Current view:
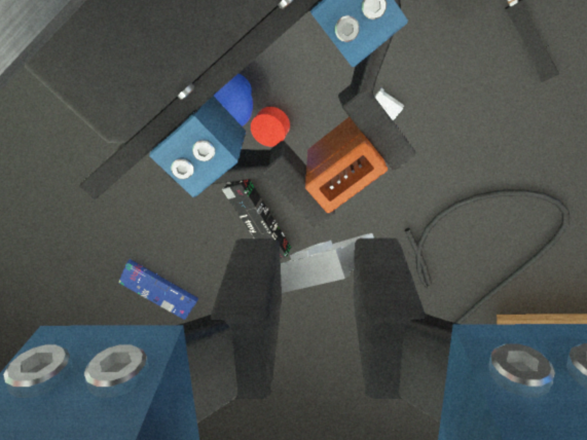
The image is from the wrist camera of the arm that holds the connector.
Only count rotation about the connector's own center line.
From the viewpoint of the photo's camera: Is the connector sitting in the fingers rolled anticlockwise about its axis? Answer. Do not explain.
yes
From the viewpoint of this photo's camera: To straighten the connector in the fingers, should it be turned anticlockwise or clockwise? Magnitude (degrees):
22° clockwise
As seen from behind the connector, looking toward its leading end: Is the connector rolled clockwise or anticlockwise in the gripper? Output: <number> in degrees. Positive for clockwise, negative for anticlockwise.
-22
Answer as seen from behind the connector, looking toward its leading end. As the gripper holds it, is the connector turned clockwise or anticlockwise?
anticlockwise
